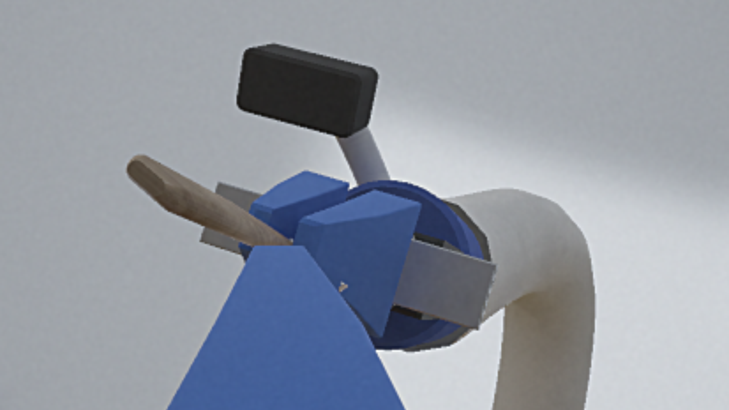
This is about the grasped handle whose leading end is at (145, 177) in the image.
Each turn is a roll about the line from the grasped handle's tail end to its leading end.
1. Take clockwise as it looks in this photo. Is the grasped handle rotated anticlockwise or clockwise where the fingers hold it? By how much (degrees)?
22 deg clockwise

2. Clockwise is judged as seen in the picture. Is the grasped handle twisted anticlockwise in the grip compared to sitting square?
no
